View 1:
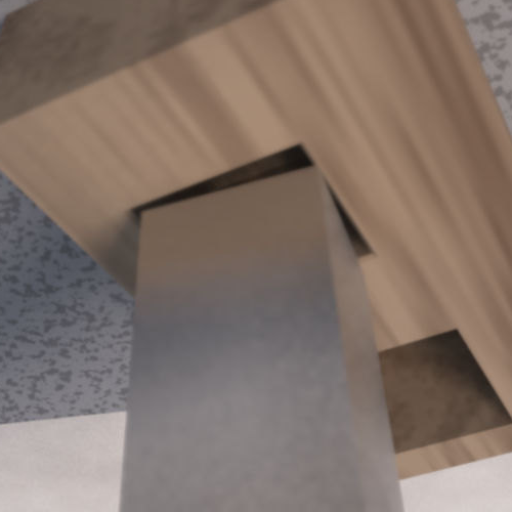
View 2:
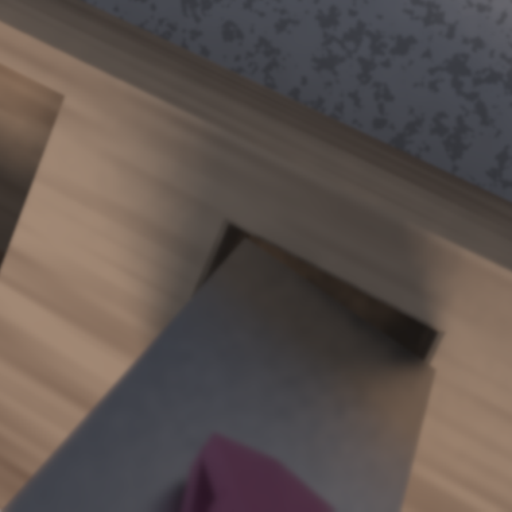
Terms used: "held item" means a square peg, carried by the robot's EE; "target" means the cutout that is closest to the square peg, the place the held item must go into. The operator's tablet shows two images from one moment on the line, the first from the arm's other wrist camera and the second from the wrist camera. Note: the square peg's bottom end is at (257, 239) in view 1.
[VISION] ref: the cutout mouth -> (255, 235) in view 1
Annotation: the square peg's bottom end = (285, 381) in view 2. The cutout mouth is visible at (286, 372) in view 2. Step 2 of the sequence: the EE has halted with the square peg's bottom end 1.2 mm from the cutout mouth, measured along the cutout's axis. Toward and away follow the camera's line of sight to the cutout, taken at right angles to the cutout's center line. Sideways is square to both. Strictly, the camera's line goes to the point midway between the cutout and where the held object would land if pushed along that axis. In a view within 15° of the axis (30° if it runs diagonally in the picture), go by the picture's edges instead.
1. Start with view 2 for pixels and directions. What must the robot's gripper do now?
Turn the square peg 7.8° counterclockwise, as seen from its back end. Then slide it straight in.
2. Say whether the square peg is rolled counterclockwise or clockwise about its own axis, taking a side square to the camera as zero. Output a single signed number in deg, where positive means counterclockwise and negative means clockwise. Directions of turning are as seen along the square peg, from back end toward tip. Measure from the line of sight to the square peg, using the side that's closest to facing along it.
-3.9
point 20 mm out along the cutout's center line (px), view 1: (261, 353)
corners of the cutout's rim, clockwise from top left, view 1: (129, 212), (299, 146), (373, 256), (219, 308)
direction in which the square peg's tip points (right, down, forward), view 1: [-0.03, -0.67, 0.74]
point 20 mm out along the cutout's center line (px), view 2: (243, 449)
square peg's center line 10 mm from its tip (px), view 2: (264, 418)
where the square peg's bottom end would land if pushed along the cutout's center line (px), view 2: (287, 377)
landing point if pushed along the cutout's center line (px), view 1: (257, 232)
